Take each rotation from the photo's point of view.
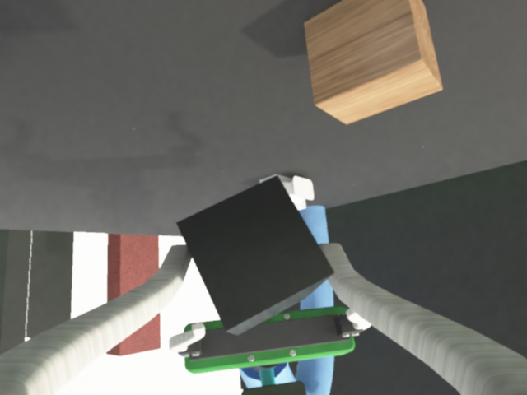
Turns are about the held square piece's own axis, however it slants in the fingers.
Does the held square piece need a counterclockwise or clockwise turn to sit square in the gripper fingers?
Clockwise
